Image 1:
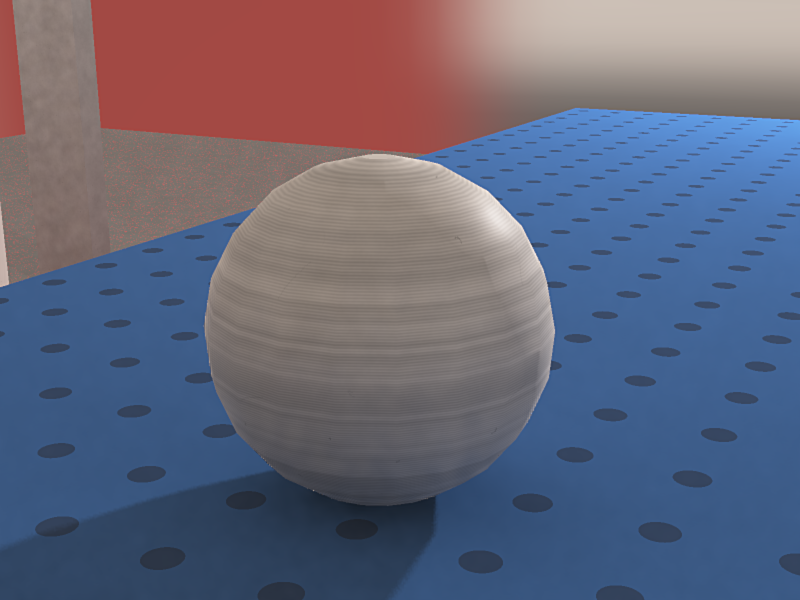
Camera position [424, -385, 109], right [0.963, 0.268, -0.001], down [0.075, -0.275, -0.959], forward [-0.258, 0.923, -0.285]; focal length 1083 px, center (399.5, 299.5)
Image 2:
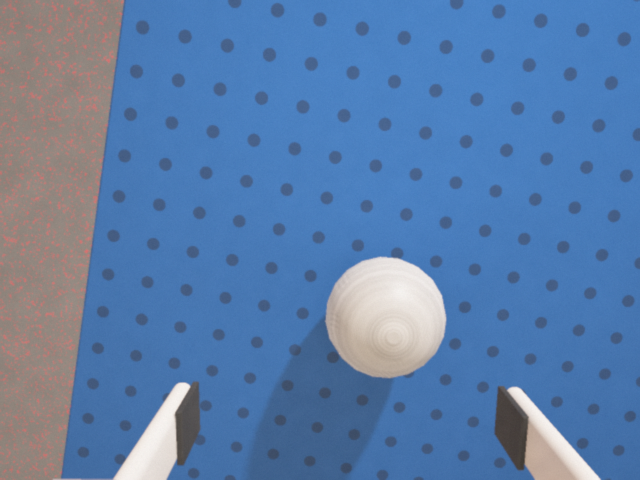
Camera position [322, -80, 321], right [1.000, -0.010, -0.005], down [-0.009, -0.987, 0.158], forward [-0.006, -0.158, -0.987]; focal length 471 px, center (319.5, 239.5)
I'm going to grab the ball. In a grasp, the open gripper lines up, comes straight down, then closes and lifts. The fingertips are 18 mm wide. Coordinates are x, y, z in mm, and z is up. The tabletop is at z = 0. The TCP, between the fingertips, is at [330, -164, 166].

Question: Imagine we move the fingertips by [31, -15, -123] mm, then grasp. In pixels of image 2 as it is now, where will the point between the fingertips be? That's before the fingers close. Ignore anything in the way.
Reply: [388, 327]

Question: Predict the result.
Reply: It's held firmly, and lifts cleanly.

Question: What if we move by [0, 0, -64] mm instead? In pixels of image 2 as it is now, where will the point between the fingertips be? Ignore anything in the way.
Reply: [340, 340]

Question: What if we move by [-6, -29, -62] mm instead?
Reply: [328, 398]

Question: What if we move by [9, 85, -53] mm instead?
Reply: [362, 162]

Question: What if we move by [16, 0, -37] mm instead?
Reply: [381, 363]

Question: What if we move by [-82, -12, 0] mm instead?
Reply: [119, 441]

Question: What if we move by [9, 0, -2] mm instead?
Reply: [372, 403]

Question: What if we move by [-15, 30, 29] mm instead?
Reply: [298, 362]
